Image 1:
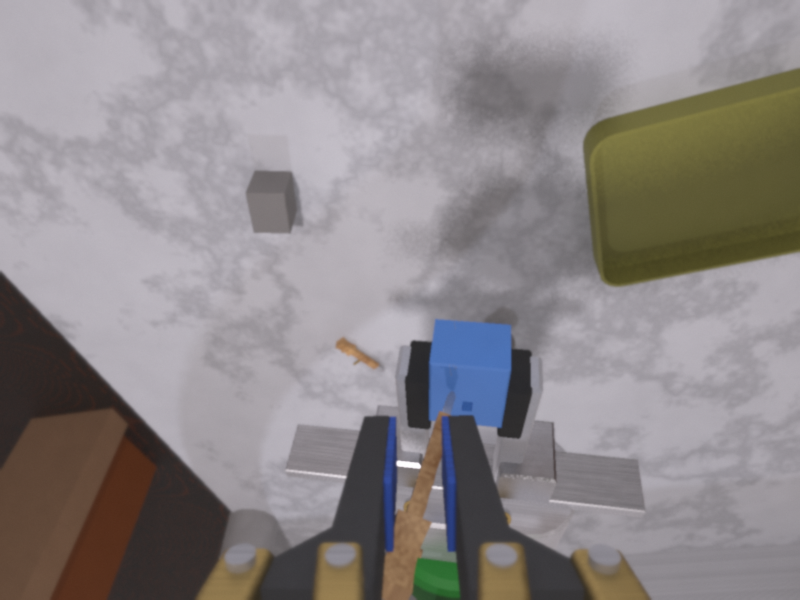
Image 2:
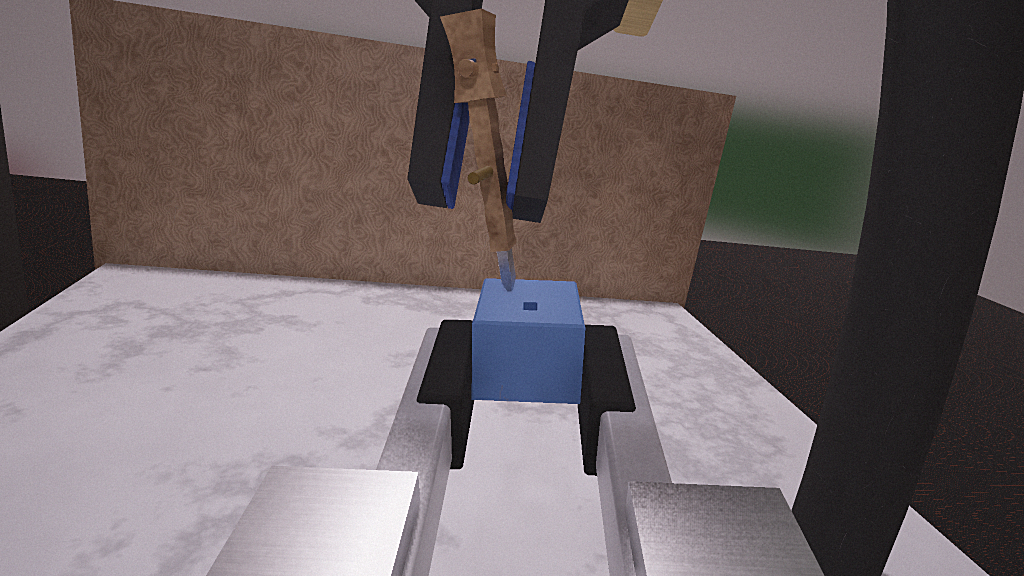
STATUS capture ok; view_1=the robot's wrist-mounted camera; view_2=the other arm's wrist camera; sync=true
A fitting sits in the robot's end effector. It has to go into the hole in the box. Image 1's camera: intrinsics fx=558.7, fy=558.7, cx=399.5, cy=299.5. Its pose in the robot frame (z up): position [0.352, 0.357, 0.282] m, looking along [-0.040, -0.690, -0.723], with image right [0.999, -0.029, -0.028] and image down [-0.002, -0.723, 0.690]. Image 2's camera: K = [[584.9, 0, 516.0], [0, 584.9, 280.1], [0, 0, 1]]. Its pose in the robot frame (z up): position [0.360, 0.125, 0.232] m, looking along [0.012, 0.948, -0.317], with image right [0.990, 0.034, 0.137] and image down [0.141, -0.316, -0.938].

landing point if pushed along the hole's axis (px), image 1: (452, 390)
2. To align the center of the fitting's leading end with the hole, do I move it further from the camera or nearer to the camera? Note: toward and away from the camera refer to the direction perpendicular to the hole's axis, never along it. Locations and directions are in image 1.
further
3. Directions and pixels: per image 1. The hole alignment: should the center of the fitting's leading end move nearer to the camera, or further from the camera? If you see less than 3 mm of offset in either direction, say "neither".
further
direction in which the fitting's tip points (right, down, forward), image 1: [0.30, -0.64, 0.71]
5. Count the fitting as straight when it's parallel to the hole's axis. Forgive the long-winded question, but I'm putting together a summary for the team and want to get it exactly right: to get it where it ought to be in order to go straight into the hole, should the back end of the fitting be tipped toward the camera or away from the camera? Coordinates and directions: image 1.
Away
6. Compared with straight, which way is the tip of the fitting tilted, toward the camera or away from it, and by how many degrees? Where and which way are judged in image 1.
Away from the camera, 2°
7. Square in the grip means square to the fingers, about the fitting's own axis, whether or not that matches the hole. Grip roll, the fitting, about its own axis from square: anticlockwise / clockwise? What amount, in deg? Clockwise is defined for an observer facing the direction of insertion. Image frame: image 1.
Can't tell exactly from this view: probably between 28° clockwise and 1° anticlockwise. A closer look or another angle would help.
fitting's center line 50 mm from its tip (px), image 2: (470, 28)
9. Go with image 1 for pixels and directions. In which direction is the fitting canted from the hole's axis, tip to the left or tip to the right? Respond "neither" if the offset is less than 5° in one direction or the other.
right
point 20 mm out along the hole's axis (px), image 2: (534, 204)
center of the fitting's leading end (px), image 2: (510, 290)
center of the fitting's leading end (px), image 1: (452, 393)
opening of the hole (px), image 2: (530, 306)
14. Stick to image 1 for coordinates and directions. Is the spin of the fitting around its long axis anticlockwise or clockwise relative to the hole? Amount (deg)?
Can't tell exactly from this view: somewhere between 26° clockwise and 2° anticlockwise. I'd look again from closer, or from another side.
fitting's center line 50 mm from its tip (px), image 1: (393, 581)
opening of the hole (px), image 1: (467, 406)
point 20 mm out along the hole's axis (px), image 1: (462, 473)
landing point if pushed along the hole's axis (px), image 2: (510, 294)
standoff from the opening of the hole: 0.8 mm
